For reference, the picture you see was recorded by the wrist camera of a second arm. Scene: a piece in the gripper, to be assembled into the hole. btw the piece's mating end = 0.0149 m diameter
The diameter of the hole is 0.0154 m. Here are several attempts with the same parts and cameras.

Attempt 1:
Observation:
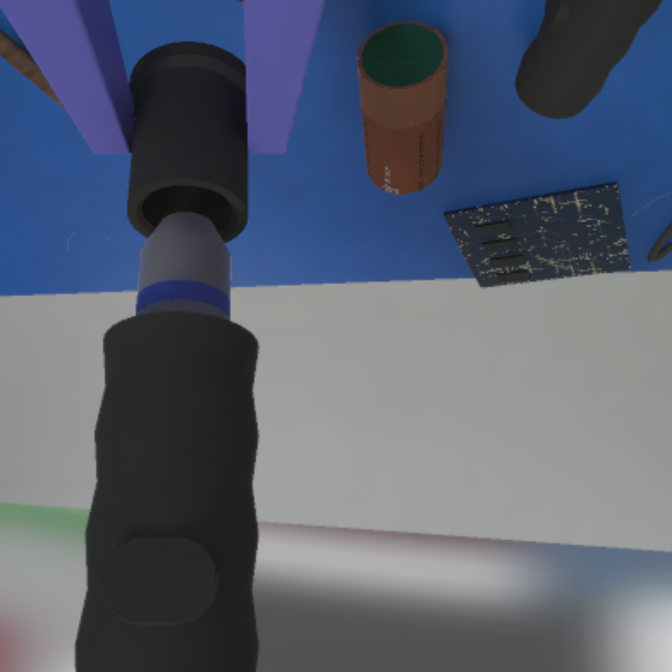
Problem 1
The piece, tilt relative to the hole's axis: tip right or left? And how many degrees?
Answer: 0.0°

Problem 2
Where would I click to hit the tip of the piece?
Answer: (187, 227)

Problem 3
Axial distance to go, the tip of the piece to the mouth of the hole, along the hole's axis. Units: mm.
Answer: 2.2 mm

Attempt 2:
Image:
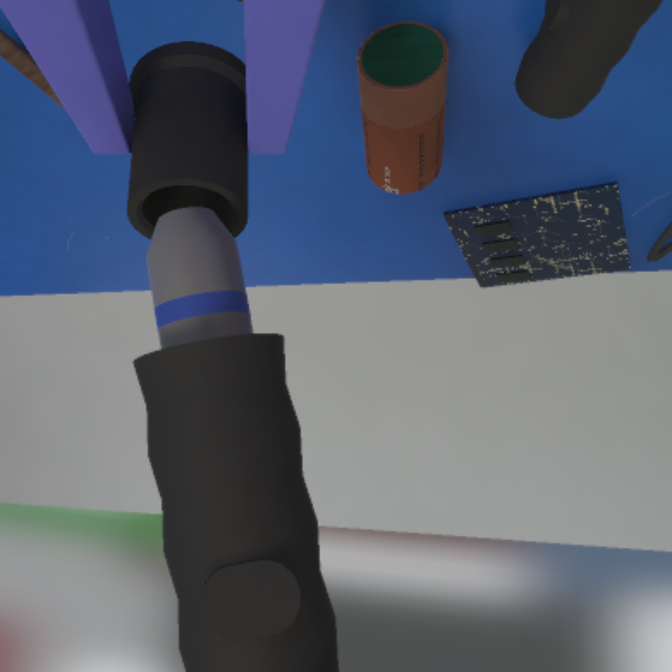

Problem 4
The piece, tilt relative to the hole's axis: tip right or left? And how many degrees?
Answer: 12.1° left

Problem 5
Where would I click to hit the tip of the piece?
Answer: (186, 217)

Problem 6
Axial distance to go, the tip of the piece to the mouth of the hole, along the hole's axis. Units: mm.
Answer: 3.4 mm

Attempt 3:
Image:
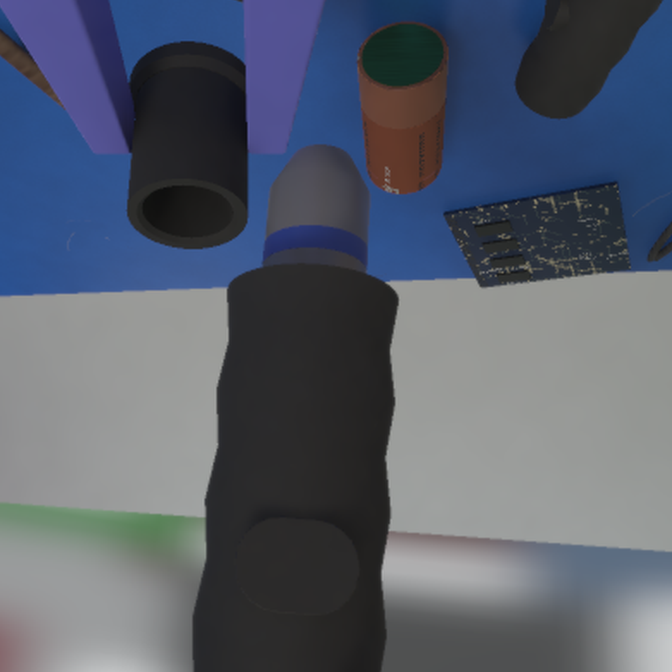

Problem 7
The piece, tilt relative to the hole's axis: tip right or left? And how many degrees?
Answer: 4.9° right

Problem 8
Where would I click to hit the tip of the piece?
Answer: (322, 161)

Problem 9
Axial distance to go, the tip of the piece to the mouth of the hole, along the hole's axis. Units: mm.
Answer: 0.8 mm

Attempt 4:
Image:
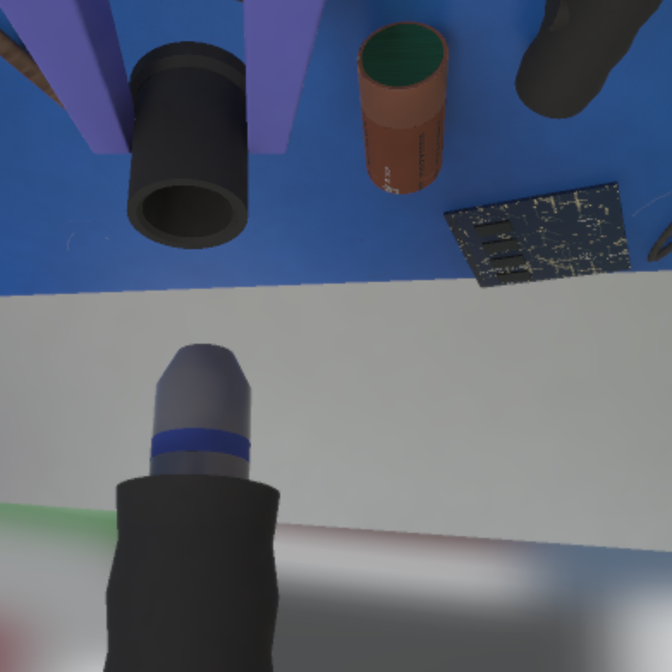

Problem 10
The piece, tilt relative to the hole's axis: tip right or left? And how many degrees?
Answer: 1.0° right

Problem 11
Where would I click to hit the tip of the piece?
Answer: (205, 354)

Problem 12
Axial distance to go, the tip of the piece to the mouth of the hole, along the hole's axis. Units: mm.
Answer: 24.6 mm

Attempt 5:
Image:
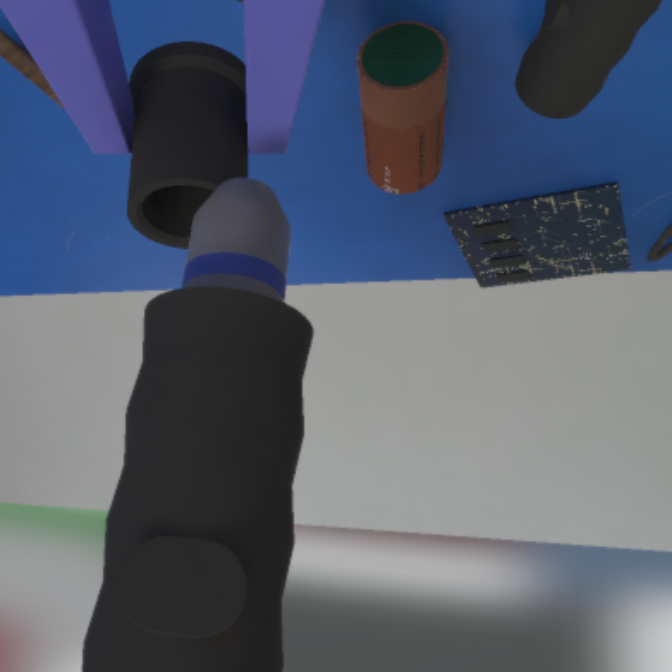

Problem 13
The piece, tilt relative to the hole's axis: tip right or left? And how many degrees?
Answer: 6.1° right

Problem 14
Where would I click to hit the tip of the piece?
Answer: (246, 195)

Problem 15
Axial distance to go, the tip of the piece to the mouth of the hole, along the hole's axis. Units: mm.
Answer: 3.9 mm

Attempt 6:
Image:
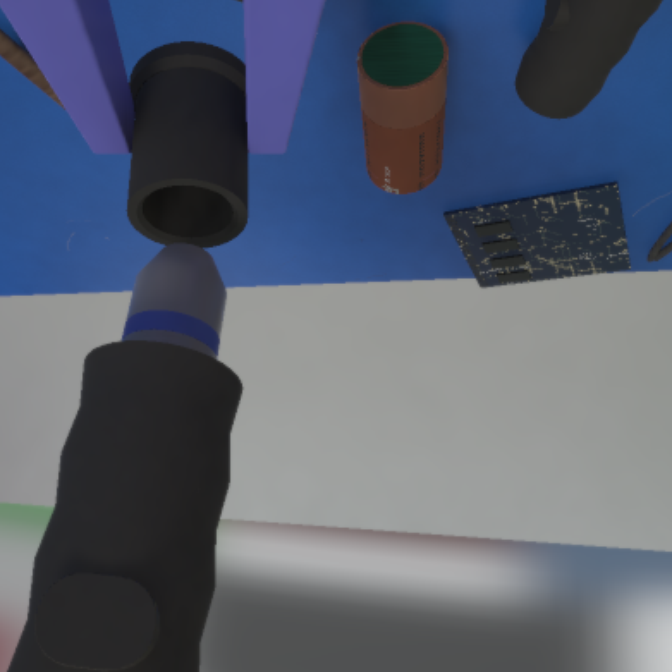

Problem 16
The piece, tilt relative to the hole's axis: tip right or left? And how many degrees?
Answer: 7.0° right

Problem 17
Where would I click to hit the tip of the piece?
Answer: (187, 259)

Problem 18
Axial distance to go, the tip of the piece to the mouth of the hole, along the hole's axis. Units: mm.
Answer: 8.4 mm

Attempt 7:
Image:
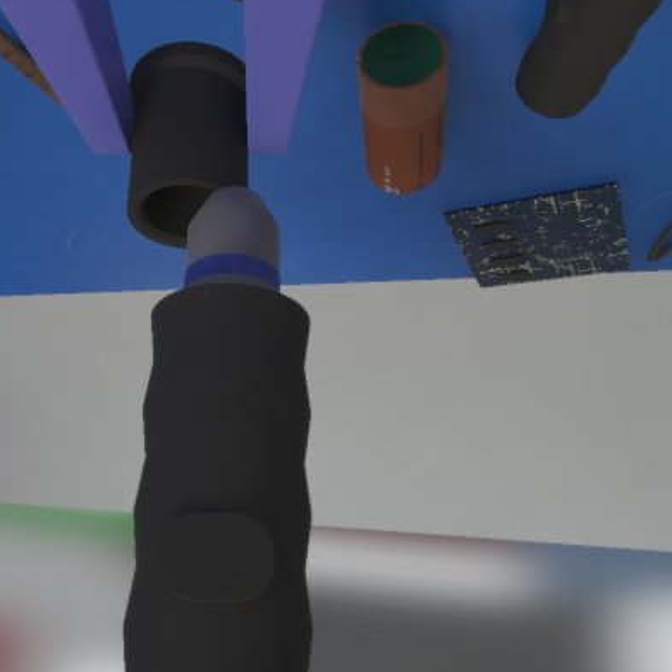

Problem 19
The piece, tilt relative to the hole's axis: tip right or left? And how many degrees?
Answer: 1.2° right

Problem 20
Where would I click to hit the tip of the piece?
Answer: (235, 203)

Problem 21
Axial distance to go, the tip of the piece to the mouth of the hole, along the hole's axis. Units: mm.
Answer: 0.3 mm

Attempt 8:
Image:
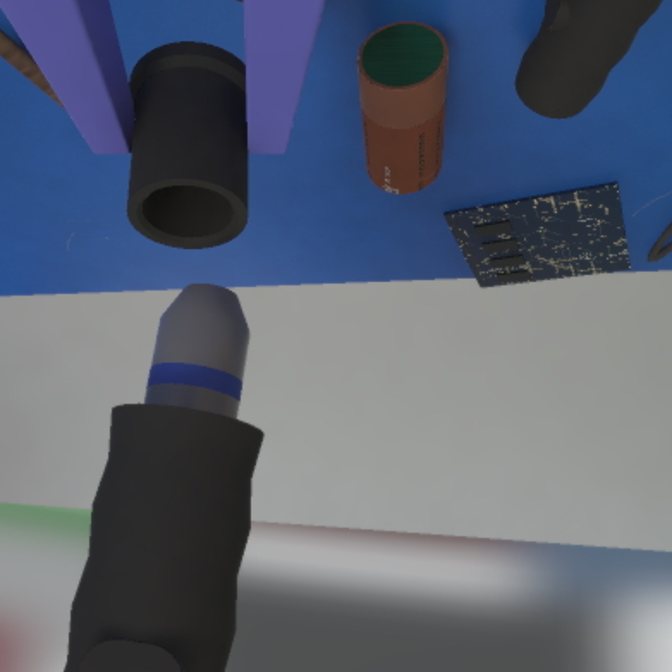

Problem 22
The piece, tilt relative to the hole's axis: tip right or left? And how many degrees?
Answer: 7.5° right

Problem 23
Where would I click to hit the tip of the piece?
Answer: (211, 294)

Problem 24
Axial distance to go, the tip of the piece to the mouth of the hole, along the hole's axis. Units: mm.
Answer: 13.5 mm
